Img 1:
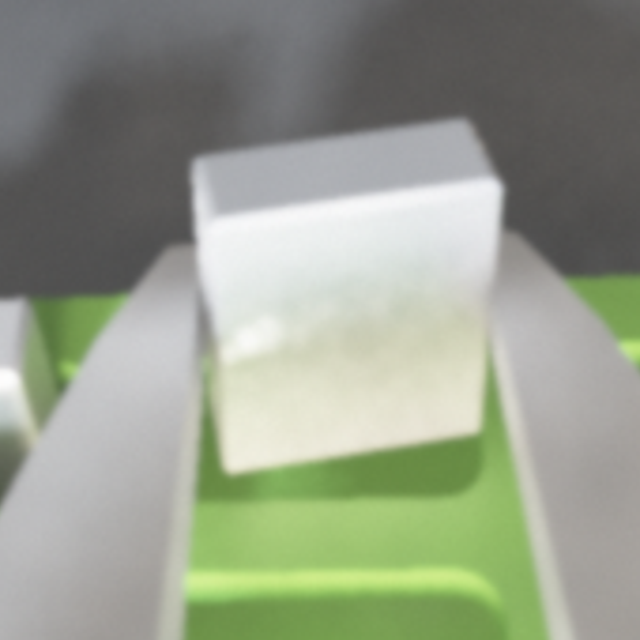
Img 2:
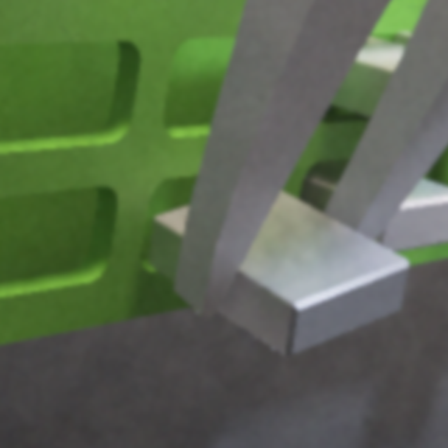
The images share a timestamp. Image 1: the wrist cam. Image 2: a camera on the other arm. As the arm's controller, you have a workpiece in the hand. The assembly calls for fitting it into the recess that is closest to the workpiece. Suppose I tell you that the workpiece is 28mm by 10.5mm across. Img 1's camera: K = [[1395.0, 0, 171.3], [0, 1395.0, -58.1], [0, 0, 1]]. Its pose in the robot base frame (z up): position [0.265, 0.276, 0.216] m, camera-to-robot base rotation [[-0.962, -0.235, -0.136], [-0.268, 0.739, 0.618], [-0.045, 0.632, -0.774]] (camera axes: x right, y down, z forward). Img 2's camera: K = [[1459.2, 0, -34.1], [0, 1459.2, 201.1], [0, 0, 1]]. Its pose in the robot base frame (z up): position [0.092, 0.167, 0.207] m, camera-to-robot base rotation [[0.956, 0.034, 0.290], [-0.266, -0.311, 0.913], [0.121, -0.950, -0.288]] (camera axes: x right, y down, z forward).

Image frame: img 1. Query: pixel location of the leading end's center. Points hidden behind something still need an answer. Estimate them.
(342, 416)

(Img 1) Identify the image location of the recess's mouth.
(315, 423)

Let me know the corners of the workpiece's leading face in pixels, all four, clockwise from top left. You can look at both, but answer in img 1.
(217, 402), (447, 366), (471, 430), (231, 470)

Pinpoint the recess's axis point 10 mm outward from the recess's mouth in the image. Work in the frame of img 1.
(309, 371)

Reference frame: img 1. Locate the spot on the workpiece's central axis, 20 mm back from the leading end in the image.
(343, 289)

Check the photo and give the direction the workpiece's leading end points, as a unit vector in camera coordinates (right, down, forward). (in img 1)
[0.06, 0.83, 0.55]

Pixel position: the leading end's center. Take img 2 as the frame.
(205, 221)

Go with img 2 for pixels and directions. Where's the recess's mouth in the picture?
(210, 218)

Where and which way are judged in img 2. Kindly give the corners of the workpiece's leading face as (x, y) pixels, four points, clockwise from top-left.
(153, 218), (259, 183), (254, 224), (149, 260)

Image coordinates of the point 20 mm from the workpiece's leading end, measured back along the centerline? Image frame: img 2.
(281, 267)

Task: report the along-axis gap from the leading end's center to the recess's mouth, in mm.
1.5

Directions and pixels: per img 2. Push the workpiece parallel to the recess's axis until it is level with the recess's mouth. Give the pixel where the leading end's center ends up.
(199, 218)

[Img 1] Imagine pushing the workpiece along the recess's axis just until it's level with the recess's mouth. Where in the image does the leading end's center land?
(343, 424)

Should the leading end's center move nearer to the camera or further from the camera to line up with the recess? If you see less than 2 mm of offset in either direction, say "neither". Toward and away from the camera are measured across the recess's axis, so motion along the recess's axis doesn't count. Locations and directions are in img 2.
Further

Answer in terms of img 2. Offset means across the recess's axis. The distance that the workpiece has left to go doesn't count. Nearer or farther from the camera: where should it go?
farther

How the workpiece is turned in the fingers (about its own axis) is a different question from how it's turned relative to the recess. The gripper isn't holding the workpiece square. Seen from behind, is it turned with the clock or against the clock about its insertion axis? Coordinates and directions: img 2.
It's turned against the clock.

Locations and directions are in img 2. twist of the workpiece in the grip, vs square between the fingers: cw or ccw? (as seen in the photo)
ccw

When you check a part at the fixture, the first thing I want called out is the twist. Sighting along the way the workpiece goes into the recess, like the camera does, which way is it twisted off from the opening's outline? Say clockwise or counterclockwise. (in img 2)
counterclockwise

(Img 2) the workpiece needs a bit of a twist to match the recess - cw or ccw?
cw
